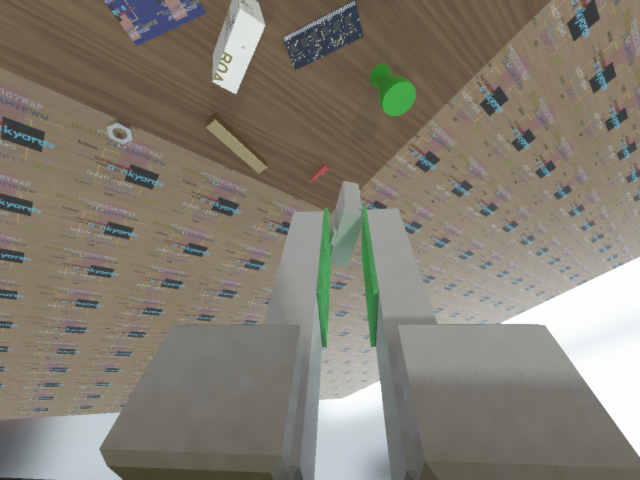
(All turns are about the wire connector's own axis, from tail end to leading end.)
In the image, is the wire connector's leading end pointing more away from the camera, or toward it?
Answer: away
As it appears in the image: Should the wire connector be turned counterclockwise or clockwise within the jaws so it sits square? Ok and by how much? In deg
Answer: counterclockwise, 16°
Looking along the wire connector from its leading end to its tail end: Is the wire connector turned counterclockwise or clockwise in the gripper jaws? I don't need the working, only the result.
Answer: counterclockwise
